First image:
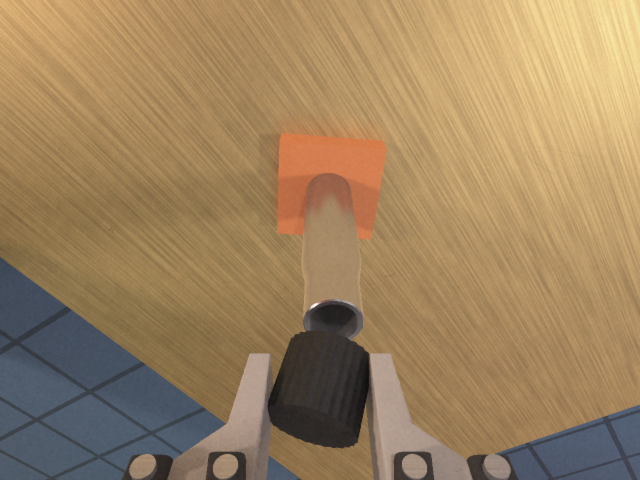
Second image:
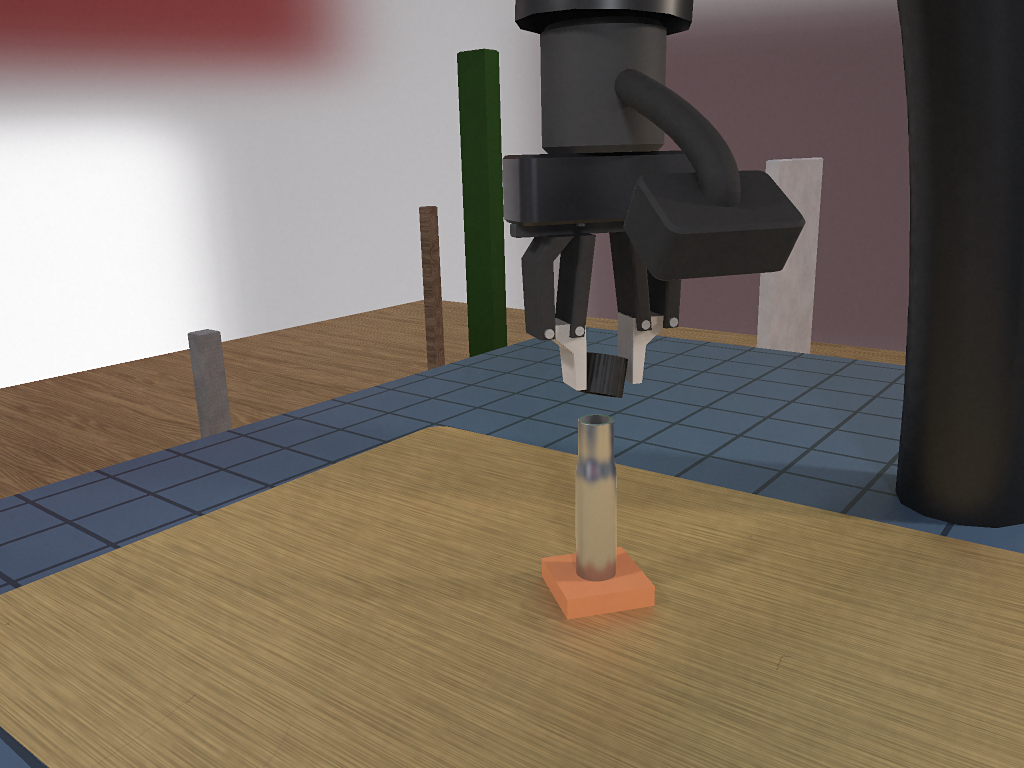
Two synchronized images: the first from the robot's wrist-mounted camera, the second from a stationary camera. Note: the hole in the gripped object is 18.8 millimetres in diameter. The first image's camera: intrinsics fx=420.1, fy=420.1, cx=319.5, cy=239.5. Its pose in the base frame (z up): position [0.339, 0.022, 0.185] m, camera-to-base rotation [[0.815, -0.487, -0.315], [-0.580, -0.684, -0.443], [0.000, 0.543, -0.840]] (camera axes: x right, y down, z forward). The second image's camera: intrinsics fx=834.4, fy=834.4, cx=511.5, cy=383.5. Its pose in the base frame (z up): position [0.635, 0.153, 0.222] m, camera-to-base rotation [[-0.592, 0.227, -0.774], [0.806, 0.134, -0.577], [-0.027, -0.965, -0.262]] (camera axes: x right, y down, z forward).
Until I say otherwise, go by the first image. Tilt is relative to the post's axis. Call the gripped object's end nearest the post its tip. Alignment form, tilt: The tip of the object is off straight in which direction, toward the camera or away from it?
The tip is off straight by 13° toward the camera.

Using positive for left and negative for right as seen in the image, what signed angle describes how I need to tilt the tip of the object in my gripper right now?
16°

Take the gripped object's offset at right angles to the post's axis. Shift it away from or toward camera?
Away
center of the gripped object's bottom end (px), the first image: [330, 355]
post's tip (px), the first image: [333, 323]
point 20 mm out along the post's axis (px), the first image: [335, 379]
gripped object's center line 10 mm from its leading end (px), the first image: [320, 390]
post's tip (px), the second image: [595, 419]
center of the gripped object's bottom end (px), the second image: [599, 394]
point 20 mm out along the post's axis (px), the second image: [595, 380]
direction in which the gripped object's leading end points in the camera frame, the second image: [-0.16, 0.99, -0.04]
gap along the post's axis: 13.4 mm
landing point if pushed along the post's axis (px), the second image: [599, 420]
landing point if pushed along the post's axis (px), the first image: [329, 319]

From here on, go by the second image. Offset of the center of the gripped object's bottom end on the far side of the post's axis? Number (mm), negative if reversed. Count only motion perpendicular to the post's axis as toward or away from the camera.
-0.9

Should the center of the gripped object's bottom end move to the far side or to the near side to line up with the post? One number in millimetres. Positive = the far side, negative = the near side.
0.9
